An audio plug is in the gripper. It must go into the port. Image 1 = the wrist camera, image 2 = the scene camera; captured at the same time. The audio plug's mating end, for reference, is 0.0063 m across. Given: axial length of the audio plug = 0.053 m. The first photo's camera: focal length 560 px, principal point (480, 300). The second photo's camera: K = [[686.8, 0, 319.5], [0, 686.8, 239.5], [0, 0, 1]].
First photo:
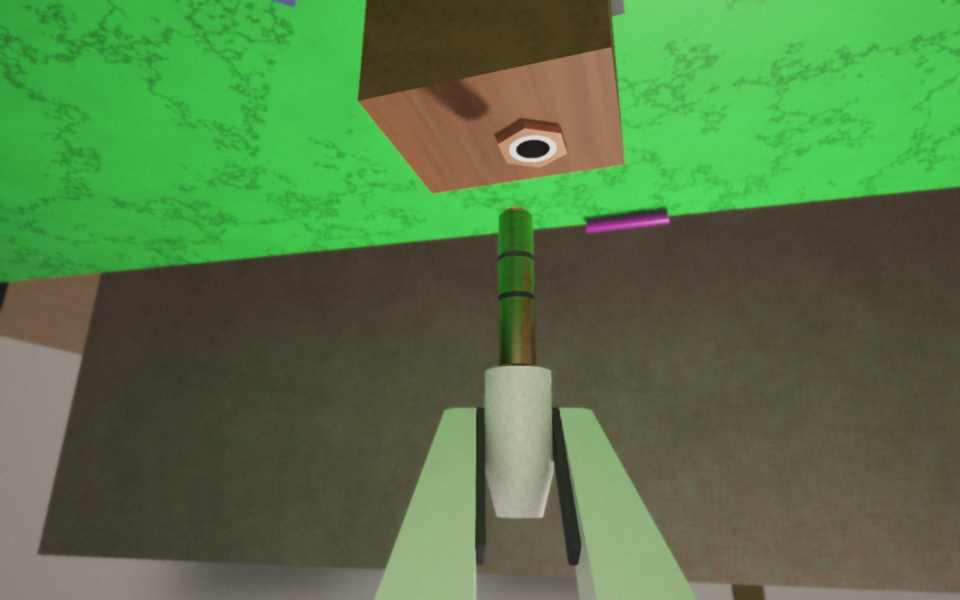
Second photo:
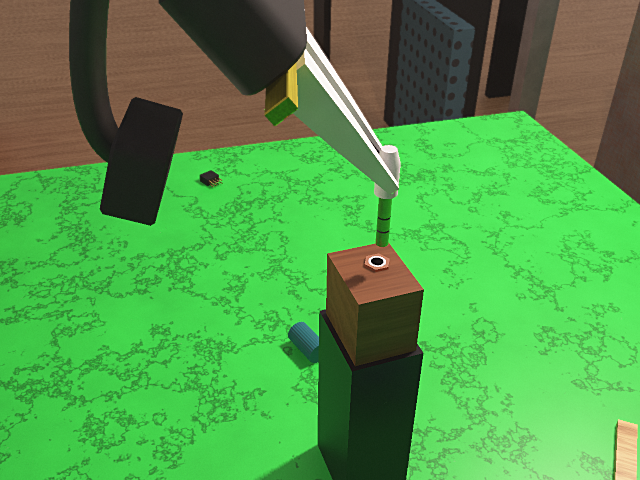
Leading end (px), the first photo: (515, 212)
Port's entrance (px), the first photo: (532, 149)
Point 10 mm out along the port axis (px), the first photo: (534, 195)
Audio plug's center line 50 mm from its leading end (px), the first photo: (519, 497)
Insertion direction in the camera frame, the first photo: [0.00, -0.95, 0.31]
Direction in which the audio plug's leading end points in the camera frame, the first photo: [0.01, -0.95, 0.31]
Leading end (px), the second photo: (381, 244)
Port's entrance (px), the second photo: (377, 261)
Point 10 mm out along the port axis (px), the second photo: (378, 245)
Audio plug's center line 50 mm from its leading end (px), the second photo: (388, 154)
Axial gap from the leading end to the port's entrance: 12.9 mm
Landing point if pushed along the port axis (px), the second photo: (380, 265)
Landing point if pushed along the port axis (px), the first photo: (514, 152)
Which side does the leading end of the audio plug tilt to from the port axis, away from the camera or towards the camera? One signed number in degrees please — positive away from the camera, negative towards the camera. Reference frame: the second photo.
+0.2
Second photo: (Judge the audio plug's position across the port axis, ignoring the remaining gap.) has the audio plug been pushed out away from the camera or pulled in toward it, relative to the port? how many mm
pulled in toward the camera, 3.3 mm
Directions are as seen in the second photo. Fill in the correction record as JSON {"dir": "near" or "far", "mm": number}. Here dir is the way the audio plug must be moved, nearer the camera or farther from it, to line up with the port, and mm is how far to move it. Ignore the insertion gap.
{"dir": "far", "mm": 3.3}
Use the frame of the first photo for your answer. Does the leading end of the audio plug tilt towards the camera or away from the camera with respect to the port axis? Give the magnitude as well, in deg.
0.0°
